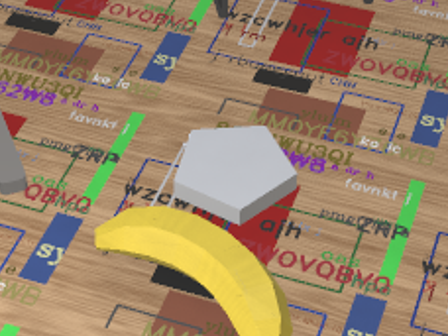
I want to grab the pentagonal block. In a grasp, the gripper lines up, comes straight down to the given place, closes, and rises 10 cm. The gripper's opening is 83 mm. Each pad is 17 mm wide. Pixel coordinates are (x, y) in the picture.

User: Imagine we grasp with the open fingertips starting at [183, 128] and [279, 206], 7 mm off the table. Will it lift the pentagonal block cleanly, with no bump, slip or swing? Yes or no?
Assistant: Yes
